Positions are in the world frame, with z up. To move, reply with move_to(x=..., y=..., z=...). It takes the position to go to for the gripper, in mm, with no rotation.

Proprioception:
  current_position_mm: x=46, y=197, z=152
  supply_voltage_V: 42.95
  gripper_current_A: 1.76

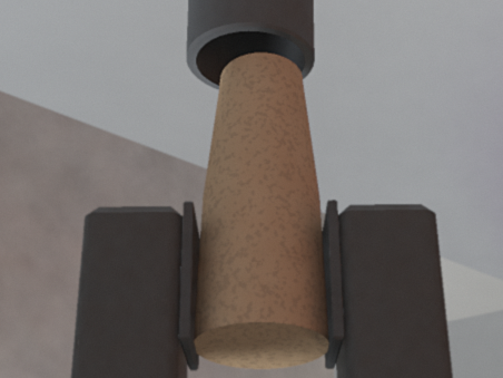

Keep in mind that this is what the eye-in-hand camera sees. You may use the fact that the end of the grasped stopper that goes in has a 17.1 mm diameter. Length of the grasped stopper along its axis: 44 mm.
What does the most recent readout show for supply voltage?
42.95 V
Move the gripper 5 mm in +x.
move_to(x=51, y=197, z=152)
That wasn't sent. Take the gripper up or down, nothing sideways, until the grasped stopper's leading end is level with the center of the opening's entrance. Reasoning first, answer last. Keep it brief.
Now at x=46, y=197, z=152
Move by x=0, y=0, z=-4
x: 46 + 0 = 46
y: 197 + 0 = 197
z: 152 - 4 = 148
Final answer: move_to(x=46, y=197, z=148)
